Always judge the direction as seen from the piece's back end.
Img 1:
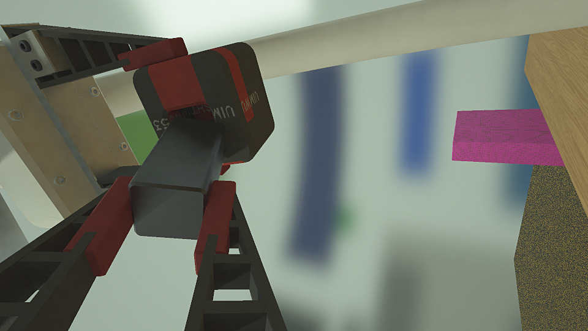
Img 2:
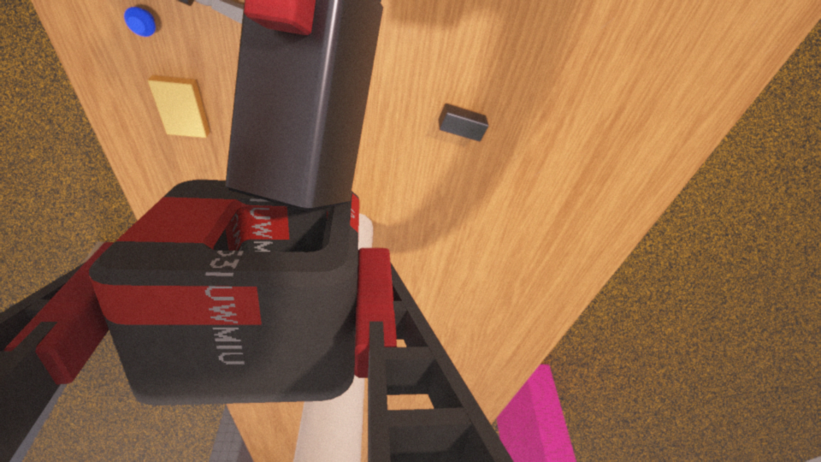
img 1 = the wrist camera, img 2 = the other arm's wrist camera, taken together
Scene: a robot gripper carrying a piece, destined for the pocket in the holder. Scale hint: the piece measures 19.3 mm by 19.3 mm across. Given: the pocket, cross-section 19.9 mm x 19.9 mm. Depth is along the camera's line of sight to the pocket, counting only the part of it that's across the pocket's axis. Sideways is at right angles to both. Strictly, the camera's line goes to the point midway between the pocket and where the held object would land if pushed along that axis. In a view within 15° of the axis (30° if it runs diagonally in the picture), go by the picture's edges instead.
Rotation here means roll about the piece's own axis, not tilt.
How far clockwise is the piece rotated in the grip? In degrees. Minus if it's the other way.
+4
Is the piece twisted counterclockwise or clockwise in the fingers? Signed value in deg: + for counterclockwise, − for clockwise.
-4
